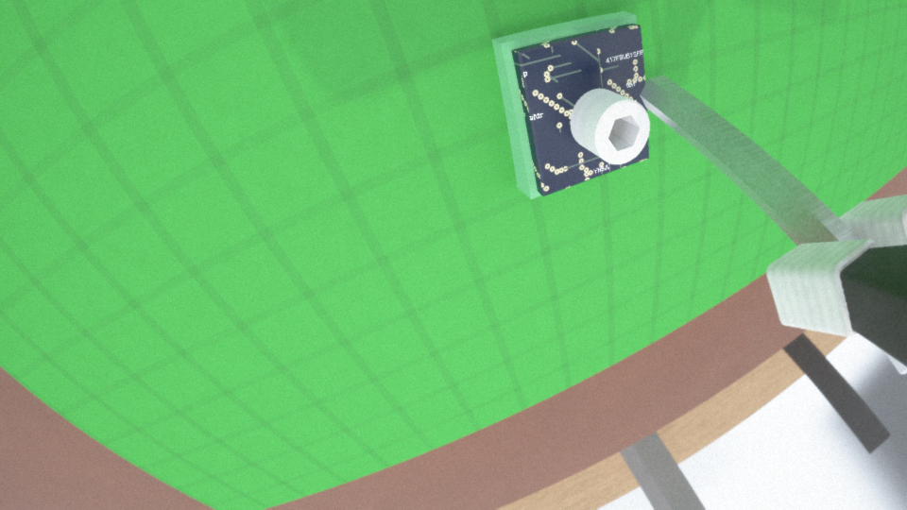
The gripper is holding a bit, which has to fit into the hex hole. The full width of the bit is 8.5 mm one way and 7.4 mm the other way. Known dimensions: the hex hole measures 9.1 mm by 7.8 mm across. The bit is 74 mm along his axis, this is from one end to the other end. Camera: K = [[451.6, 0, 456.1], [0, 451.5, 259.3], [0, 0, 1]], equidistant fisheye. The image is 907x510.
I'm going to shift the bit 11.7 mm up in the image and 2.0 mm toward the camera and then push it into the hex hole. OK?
No. That move goes the wrong way. Tilt the bit's tail end 10.8 degrees up in the image and 4.7 degrees toward the camera, pivoting on its tip. Shift the bit 11.7 mm down in the image and 2.0 mm toward the camera. Then slide it straight in.
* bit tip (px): [653, 90]
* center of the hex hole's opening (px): [624, 133]
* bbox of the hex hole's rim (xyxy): [608, 115, 639, 150]
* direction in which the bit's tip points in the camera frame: [-0.30, -0.68, 0.67]
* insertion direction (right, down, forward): [-0.29, -0.53, 0.80]
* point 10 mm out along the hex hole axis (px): [652, 148]
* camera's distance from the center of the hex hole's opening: 10.4 cm
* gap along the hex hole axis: 1.3 mm
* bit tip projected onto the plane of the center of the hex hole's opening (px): [650, 89]
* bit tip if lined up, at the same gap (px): [627, 135]
